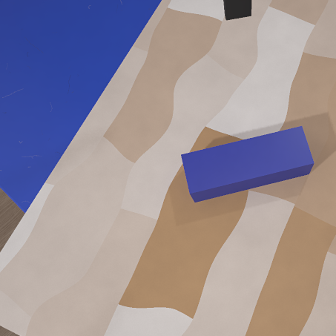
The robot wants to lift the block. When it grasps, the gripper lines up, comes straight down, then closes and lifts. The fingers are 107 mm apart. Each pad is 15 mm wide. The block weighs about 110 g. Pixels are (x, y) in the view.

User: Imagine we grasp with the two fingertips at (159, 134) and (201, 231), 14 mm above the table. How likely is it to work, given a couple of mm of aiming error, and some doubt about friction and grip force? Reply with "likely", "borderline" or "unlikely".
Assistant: unlikely
